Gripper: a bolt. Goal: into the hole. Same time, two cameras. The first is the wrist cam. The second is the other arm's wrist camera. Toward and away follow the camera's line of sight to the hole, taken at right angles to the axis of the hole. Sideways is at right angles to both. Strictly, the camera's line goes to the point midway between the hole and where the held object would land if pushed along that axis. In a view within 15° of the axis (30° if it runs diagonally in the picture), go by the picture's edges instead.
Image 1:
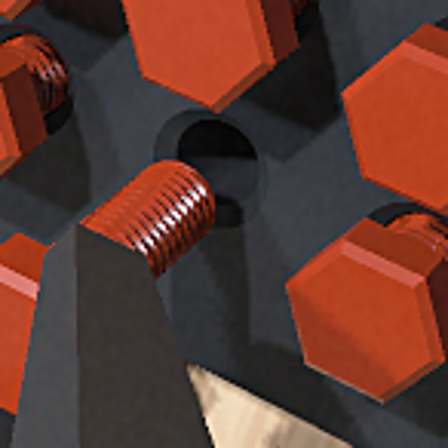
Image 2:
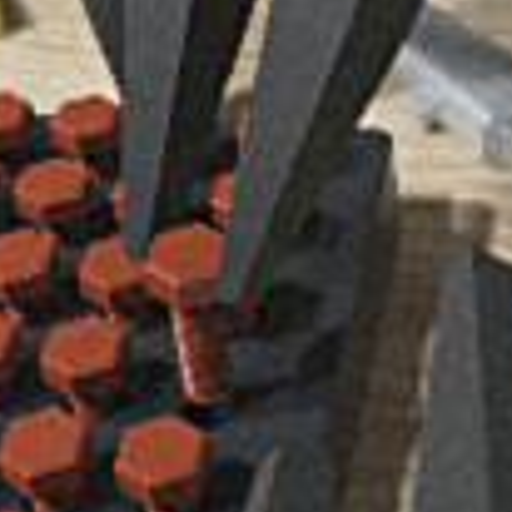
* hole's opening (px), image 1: (210, 168)
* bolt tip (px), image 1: (178, 199)
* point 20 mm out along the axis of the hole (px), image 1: (102, 256)
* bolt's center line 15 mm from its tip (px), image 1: (94, 271)
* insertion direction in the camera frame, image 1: [0.51, -0.29, 0.81]
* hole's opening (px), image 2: (204, 405)
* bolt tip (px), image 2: (208, 387)
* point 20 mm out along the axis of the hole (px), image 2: (187, 315)
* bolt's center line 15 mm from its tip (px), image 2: (198, 318)
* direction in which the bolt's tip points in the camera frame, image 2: [0.04, 0.80, 0.59]
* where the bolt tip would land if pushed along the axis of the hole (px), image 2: (212, 407)
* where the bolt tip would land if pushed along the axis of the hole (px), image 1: (202, 180)

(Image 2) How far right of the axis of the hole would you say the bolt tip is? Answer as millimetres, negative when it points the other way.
1.2

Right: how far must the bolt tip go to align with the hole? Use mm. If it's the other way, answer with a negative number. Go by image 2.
-1.2

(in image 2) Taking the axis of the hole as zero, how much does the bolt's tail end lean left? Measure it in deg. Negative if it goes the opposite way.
-1

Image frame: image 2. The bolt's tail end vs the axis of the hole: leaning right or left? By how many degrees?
1° right

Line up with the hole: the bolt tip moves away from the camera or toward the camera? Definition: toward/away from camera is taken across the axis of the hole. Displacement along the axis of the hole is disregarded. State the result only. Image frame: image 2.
away

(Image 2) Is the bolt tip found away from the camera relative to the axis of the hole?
no

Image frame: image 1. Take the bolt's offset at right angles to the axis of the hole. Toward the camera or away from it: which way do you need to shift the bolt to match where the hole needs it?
Toward
